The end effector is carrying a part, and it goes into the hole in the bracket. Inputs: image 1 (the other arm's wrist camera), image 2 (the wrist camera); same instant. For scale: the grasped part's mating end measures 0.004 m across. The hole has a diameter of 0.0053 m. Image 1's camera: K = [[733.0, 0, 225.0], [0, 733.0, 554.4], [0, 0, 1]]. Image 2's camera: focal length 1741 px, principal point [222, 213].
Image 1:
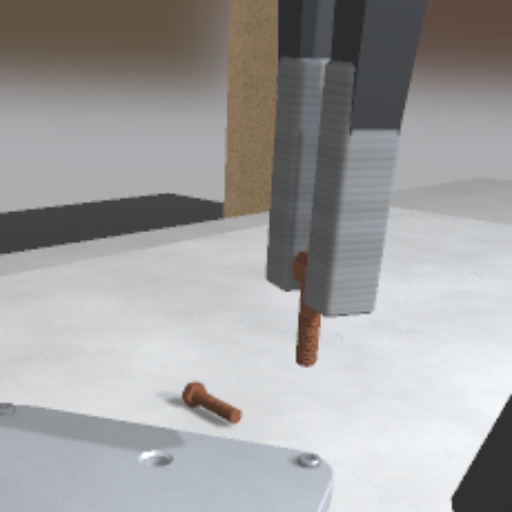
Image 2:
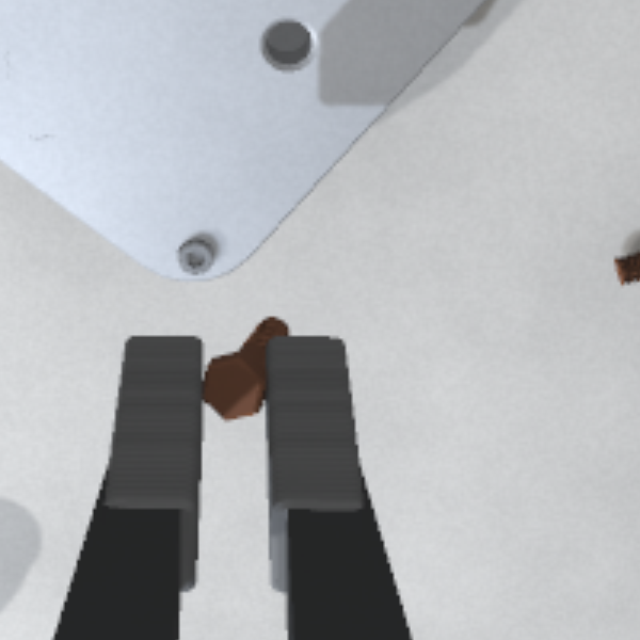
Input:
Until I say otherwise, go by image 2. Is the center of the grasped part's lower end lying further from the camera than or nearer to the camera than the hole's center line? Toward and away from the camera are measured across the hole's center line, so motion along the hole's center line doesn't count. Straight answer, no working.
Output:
Further
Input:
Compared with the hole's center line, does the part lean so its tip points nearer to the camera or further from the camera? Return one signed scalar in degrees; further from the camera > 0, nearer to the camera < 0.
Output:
11
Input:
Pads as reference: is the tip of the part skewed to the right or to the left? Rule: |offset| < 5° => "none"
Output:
Right
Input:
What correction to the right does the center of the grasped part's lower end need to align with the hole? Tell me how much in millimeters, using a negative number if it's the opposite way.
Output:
6
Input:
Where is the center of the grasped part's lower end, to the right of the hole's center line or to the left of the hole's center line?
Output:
Left
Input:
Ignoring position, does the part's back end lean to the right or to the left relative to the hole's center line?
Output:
Left
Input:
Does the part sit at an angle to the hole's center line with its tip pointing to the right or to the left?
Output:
Right
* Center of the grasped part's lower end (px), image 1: [306, 360]
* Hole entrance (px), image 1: [156, 458]
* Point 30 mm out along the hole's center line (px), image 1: [152, 294]
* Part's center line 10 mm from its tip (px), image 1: [309, 313]
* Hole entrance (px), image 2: [289, 44]
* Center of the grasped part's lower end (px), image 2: [273, 333]
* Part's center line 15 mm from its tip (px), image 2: [243, 374]
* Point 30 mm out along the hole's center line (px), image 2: [304, 136]
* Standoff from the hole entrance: 17 mm
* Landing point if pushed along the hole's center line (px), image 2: [267, 270]
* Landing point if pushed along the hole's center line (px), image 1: [298, 443]
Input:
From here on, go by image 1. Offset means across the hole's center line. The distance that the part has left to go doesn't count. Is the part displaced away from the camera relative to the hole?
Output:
Yes
